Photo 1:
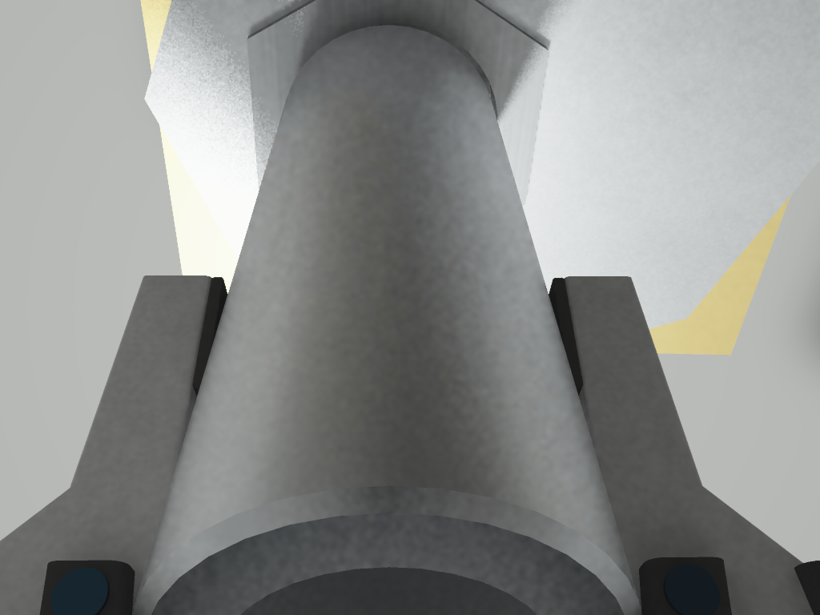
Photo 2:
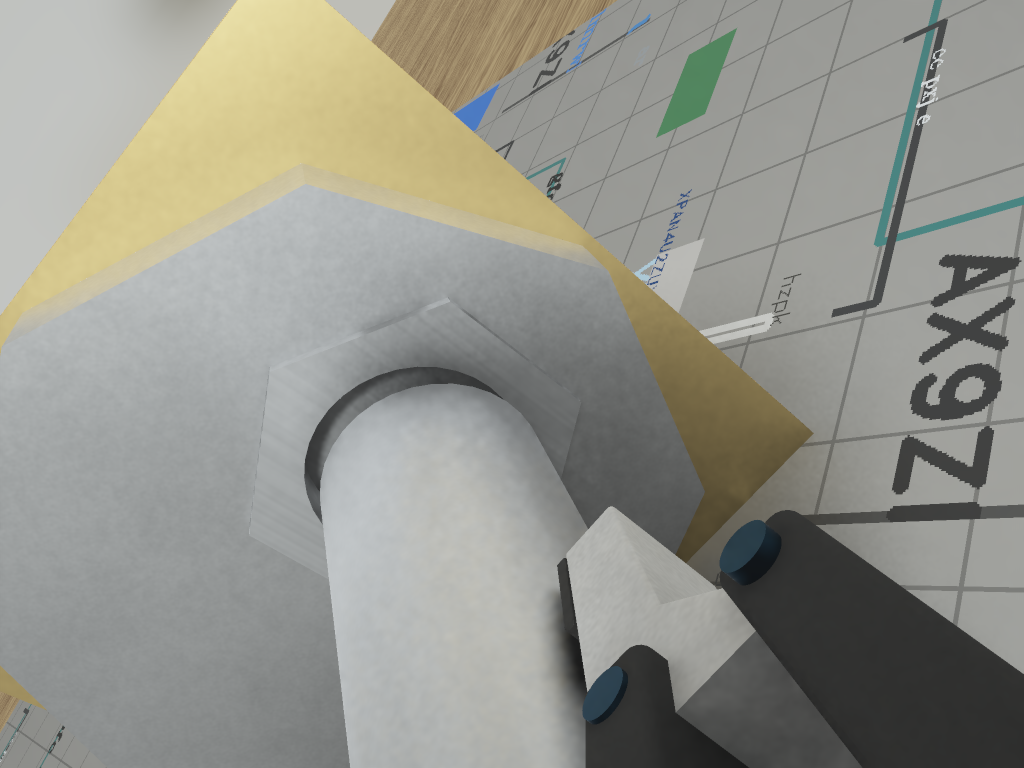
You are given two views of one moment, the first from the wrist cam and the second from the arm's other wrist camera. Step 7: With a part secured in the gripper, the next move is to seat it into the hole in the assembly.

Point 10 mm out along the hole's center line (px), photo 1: [396, 149]
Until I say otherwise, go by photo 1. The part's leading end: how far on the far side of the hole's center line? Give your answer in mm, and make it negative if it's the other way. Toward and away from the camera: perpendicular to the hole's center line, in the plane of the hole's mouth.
-1.7
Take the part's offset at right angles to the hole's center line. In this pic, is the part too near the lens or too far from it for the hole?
Too near
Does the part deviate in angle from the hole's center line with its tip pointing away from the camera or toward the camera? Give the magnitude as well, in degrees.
0°
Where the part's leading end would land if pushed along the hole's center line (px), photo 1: [389, 119]
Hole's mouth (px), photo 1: [395, 127]
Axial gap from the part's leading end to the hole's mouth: 6.5 mm
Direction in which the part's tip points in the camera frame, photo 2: [-0.23, -0.42, 0.88]
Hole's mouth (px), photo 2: [417, 467]
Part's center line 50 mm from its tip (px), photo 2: [503, 698]
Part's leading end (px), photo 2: [435, 486]
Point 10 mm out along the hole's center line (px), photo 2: [426, 498]
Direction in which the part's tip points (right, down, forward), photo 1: [-0.02, -0.58, 0.81]
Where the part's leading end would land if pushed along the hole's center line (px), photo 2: [429, 467]
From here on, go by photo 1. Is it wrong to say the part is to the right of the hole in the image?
Yes
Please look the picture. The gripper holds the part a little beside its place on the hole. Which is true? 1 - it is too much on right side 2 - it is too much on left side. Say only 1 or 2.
2
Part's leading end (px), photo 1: [389, 133]
